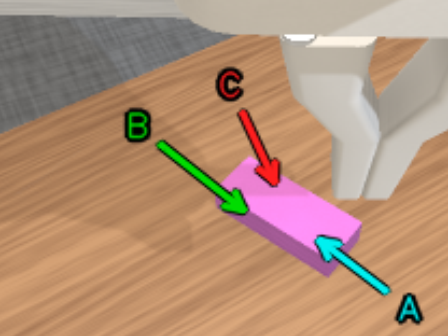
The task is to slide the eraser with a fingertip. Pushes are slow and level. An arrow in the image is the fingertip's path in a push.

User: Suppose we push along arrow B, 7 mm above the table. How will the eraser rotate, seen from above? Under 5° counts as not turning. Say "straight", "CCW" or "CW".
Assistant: CCW
